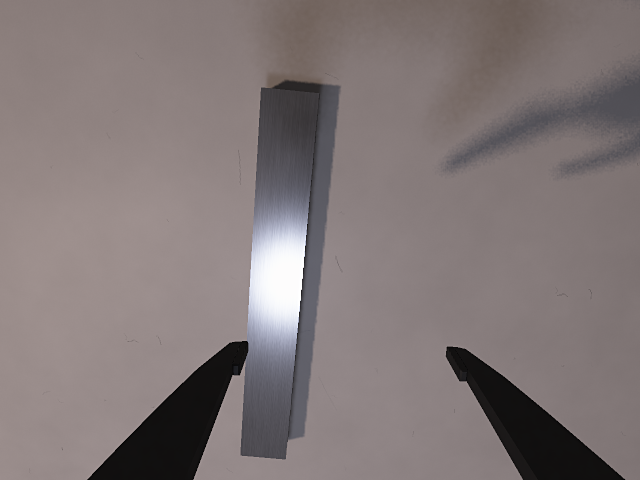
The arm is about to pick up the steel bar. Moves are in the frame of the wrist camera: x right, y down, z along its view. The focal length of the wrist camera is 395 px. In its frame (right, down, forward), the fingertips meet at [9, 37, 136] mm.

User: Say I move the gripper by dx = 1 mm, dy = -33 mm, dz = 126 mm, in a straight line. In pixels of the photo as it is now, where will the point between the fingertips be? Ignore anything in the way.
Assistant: [335, 247]

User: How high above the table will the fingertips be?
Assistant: 31 mm

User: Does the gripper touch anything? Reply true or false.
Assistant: false

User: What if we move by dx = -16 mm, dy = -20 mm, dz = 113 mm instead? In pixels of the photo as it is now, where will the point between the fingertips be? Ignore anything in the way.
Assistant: [309, 268]
